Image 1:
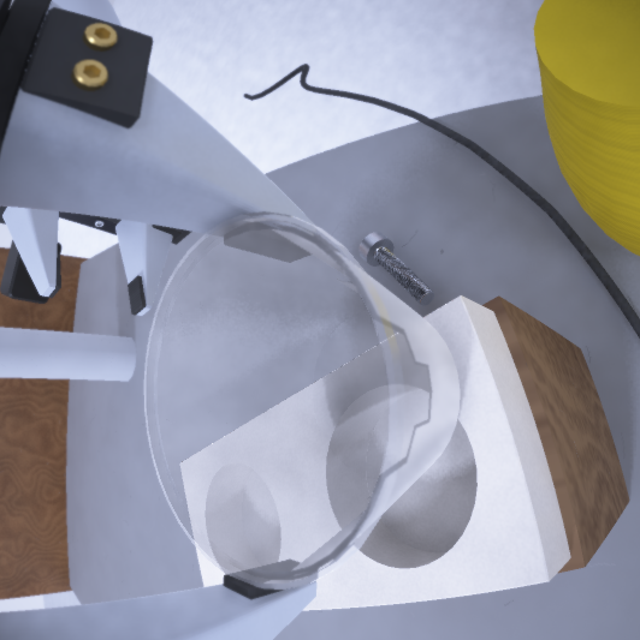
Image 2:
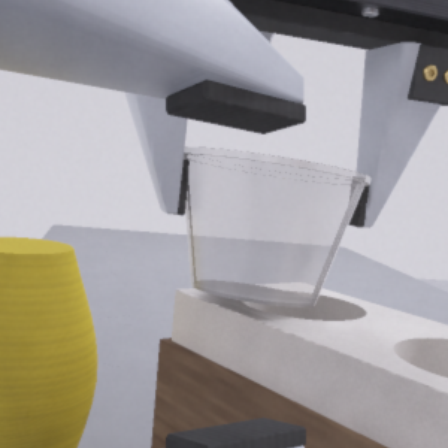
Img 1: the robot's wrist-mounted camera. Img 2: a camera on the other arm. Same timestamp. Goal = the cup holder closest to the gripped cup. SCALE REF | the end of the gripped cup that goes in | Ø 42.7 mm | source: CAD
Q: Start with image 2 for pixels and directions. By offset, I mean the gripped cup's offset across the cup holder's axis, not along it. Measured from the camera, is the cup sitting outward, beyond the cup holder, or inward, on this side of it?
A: Inward
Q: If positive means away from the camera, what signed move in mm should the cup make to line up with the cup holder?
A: +10.1 mm
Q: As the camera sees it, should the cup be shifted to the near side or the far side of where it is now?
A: the far side
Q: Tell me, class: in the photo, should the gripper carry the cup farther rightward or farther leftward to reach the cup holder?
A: It should carry it farther rightward.
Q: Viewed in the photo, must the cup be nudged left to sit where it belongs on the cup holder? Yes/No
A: No
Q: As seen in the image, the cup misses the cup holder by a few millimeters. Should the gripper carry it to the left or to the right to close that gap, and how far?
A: To the right, 17.5 mm
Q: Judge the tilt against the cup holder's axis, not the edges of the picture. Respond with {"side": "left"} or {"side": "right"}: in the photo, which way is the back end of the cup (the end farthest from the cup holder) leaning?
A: {"side": "right"}
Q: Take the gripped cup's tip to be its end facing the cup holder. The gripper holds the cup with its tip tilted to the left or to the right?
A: The tip is tilted to the left.
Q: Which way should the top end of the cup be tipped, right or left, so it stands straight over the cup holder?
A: It should be tipped left.
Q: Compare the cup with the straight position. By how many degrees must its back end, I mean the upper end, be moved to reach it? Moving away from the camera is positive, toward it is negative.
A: -5°
